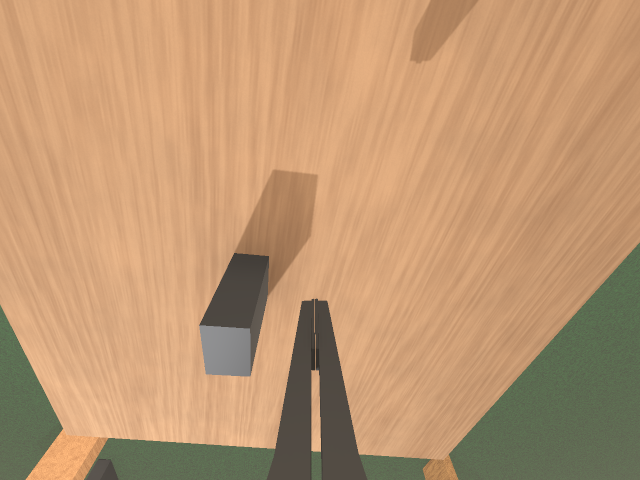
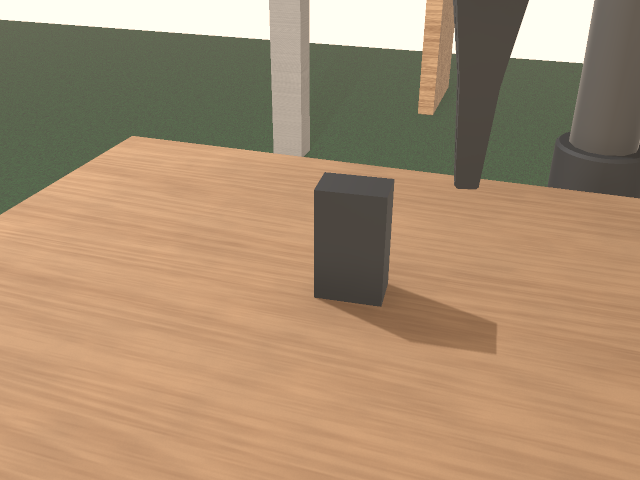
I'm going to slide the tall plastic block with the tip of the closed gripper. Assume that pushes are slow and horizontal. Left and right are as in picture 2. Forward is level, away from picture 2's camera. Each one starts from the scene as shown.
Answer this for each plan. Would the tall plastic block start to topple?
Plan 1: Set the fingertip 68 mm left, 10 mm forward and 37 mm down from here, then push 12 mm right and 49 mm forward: Yes.
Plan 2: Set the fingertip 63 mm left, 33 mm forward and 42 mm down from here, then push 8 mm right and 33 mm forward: Yes.
